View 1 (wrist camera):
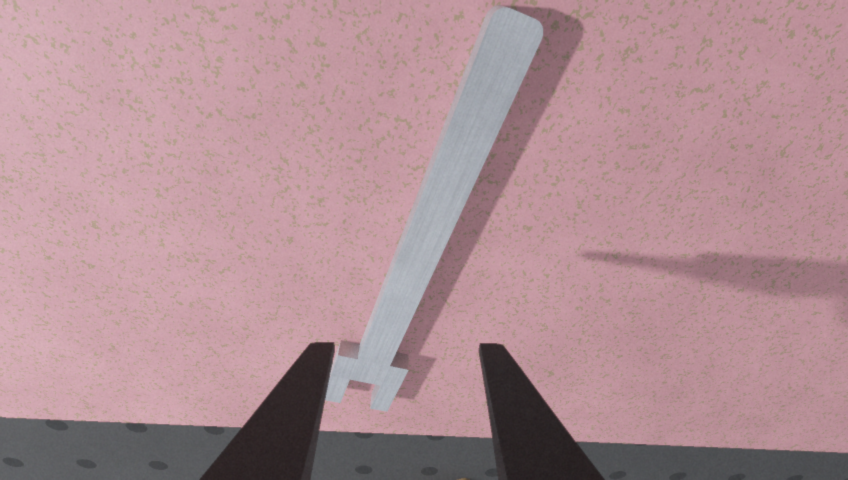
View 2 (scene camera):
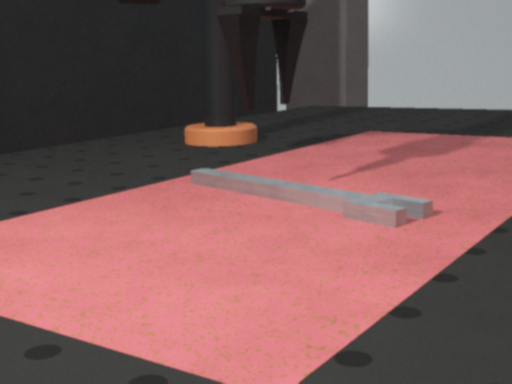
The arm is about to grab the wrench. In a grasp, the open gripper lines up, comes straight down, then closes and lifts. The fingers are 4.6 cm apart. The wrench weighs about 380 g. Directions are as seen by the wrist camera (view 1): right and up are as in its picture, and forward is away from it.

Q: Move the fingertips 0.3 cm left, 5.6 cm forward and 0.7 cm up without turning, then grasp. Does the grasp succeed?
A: No

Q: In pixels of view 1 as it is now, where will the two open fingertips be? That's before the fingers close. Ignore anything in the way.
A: (354, 297) and (454, 298)

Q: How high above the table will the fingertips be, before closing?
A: 1.8 cm
